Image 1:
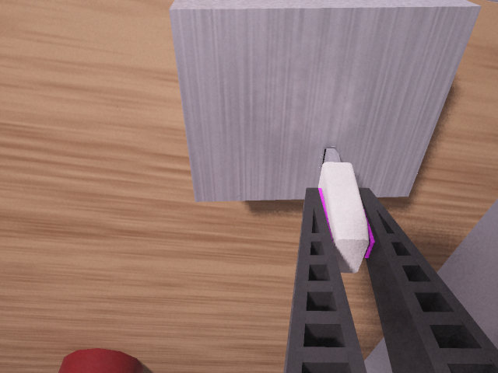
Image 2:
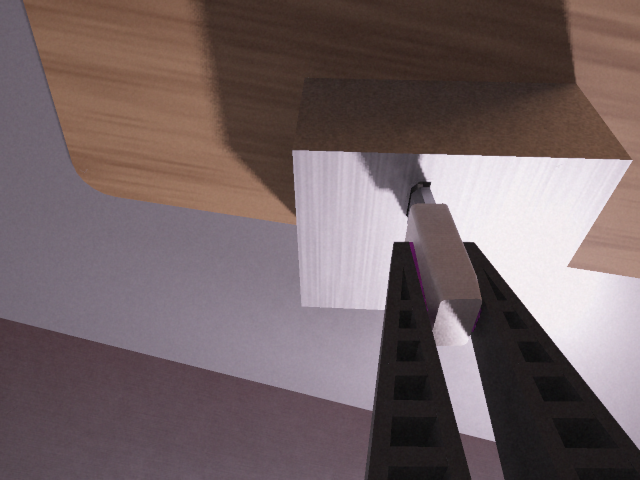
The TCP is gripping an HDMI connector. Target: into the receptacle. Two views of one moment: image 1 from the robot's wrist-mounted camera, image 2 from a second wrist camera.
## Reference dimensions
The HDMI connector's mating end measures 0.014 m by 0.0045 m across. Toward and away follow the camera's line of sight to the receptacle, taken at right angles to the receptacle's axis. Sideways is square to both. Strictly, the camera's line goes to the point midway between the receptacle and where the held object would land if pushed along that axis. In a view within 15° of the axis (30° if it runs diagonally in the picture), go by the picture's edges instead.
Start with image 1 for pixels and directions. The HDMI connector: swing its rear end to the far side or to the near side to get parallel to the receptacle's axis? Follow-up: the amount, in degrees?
2° to the near side

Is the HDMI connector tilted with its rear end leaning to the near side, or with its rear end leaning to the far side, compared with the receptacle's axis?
Far side

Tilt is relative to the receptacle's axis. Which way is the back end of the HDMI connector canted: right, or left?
It's canted left.

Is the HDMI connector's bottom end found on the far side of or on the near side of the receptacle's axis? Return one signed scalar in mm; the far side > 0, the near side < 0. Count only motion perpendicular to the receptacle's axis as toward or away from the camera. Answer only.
-1.2
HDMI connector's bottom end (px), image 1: (329, 164)
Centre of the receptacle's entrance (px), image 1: (328, 165)
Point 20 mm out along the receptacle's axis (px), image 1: (342, 202)
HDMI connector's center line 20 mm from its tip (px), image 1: (337, 205)
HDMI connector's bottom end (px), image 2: (417, 207)
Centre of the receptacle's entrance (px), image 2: (417, 202)
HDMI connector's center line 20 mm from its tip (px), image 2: (433, 258)
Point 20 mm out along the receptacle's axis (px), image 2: (425, 257)
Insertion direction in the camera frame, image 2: [0.05, -0.72, 0.69]
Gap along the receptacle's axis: 0.9 mm
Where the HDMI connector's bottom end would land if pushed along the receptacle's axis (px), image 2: (416, 205)
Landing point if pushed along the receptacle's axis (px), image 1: (329, 162)

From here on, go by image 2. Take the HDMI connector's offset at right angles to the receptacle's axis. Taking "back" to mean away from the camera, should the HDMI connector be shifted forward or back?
forward

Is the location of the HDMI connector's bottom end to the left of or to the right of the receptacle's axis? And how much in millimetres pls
0.3 mm left
